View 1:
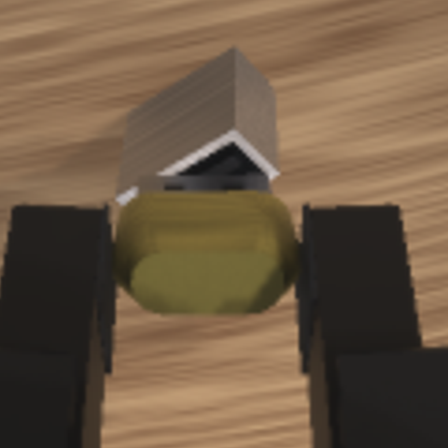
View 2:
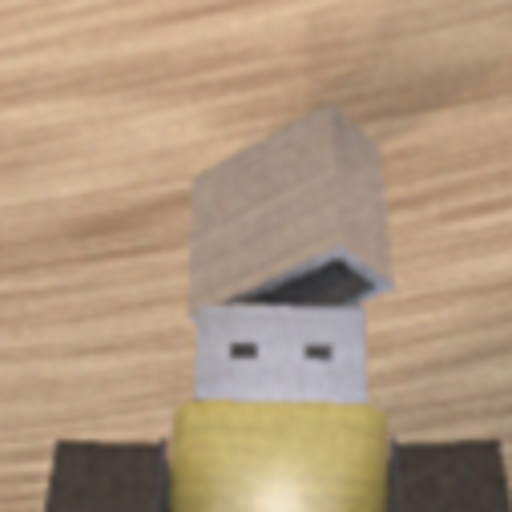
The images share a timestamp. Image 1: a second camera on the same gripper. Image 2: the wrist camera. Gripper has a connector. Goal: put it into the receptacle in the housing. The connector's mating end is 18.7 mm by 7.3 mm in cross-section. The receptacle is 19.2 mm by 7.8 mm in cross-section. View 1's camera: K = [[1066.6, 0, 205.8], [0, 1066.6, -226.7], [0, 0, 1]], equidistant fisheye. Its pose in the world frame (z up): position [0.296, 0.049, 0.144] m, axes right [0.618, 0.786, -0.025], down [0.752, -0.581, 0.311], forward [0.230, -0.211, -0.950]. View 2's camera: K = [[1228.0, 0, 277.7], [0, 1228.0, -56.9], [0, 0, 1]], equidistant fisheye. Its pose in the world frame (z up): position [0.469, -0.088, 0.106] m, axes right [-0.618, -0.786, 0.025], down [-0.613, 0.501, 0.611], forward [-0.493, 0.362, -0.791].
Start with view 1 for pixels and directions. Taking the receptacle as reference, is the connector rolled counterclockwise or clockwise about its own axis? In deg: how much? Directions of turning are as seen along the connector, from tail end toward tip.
38 deg clockwise
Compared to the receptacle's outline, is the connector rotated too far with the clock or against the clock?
with
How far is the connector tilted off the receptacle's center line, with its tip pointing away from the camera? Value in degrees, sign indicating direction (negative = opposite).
19
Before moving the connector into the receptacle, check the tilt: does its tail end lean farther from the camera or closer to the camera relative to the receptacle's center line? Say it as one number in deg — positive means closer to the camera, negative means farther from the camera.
19
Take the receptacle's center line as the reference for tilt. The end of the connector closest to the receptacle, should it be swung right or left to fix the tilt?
It should be swung right.
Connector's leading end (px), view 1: (203, 197)
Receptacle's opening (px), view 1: (196, 187)
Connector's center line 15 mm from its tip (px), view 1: (205, 238)
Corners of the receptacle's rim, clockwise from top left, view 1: (129, 200), (232, 140), (265, 173), (162, 230)
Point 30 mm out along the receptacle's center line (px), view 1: (188, 337)
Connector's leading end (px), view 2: (282, 313)
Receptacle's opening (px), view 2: (290, 304)
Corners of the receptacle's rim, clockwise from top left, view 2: (205, 319), (337, 256), (377, 287), (247, 347)
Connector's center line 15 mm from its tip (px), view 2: (279, 441)
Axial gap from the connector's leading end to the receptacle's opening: 1.7 mm
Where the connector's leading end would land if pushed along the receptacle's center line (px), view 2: (281, 301)
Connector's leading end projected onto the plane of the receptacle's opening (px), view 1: (203, 189)
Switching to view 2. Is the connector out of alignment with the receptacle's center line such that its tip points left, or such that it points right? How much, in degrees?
3 deg right
